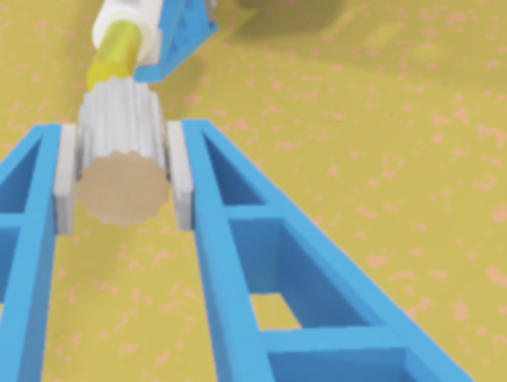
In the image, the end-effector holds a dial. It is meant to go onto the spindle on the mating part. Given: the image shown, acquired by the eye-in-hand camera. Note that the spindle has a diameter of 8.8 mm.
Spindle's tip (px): [108, 81]
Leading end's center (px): [120, 111]
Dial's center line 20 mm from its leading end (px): [123, 188]
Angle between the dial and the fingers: 8°
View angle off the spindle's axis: 25°
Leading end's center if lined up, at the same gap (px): [96, 120]
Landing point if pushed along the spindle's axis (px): [130, 73]
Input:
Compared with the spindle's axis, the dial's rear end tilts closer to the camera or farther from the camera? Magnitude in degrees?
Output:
Farther, 6°
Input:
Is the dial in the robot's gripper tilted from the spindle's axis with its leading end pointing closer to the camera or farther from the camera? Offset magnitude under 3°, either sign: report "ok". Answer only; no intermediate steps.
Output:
Closer
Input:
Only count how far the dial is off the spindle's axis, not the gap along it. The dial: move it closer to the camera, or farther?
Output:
Farther
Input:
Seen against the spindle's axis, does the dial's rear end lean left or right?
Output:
Right
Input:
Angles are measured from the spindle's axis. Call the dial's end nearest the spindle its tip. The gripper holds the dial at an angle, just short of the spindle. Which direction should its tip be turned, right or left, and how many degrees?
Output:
Right, 10 degrees
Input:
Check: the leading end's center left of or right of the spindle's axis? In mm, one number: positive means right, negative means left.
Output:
+3.7
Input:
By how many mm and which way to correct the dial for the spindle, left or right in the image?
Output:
3.7 mm left
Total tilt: 11°
